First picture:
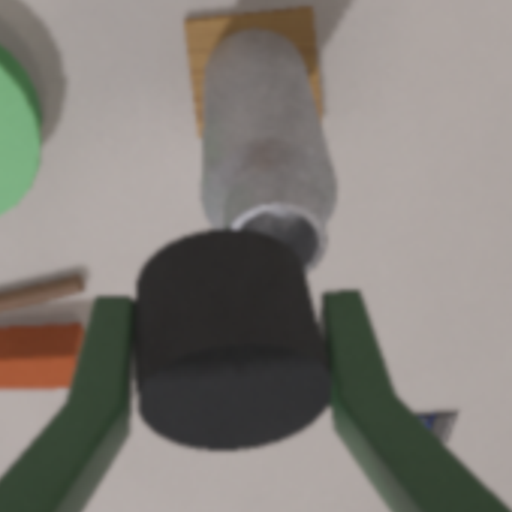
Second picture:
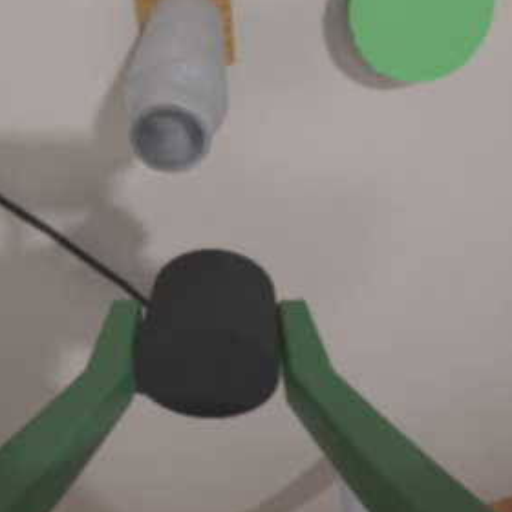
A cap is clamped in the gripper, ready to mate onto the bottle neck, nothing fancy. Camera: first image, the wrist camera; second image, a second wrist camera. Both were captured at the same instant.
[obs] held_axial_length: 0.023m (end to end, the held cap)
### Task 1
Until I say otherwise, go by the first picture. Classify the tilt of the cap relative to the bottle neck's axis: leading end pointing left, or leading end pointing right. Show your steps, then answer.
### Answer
Leading end at (221, 287)
20 mm back along its center line: (233, 385)
If it were straight, that would be at (222, 371)
The difference has a component of 9.5 px right
At about 7.38 px/mm, that's 9.5 / 7.38 = 1.3 mm
Its back end leans asin(1.3 / 20) = 4° that way, so its leading end points left
=> left

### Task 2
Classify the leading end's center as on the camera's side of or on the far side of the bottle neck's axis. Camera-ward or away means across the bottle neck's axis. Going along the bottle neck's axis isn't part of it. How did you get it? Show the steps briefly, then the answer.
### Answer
The first picture: leading end at (221, 287), bottle neck at (275, 244)
The second picture: leading end at (213, 297), bottle neck at (169, 139)
Let g be the gap along the axis, d the offset away from the first picture's camera, and s the offset to the right in the first picture
s ≈ -10.1 mm
In the first picture it looks 5.9 mm out along the axis: 0.57 g + 0.82 d + 0.04 s = 5.9
In the second picture it looks 32.7 mm out along the axis: 0.53 g - 0.83 d + 0.17 s = 32.7
Solving: g = 36.9 mm, d = -17.9 mm
=> camera's side

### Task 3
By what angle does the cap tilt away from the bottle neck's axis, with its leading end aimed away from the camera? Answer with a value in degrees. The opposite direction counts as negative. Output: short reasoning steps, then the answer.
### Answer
If it were straight, the cap would be seen about 37° from end-on
It's seen about 47° from end-on
Its back end leans 47 - 37 = 10° away from the camera, so its leading end points towards the camera
=> -10
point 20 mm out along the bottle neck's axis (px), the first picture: (283, 303)
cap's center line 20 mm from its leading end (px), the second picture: (206, 365)
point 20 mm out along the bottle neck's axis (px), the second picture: (163, 187)
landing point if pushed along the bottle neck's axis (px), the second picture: (212, 193)
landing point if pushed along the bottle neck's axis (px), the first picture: (219, 175)

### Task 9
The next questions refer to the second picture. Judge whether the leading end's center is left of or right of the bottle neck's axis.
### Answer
right
